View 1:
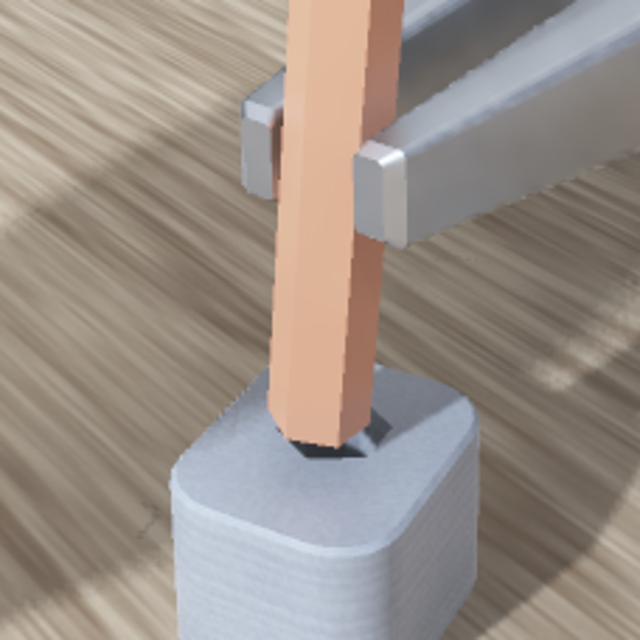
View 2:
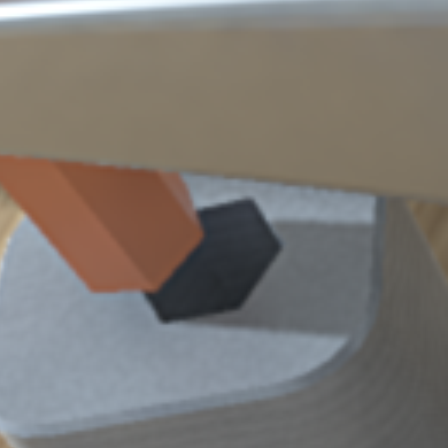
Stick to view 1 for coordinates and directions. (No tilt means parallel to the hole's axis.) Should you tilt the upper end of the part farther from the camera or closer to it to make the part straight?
farther
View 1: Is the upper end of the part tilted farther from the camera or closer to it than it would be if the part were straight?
closer
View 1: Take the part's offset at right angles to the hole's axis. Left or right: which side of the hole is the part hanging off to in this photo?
left
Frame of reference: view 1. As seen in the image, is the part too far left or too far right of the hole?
Too far left
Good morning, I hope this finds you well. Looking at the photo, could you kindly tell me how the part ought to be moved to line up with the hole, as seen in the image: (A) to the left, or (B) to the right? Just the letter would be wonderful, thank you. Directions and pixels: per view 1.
B
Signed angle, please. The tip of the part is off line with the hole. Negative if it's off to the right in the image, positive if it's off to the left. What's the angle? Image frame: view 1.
4.0°
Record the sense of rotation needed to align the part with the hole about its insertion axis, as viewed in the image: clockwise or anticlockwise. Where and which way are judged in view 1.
anticlockwise
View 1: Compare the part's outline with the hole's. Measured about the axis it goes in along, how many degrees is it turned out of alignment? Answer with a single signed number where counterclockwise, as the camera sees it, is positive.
-11.4 degrees
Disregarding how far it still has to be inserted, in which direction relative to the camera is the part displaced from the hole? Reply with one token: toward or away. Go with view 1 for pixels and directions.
toward
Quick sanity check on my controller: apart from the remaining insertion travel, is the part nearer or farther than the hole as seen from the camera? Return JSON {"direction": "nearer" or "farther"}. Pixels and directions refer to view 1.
{"direction": "nearer"}
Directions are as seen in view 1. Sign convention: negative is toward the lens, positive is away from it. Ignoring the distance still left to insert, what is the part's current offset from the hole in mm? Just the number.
-3.7
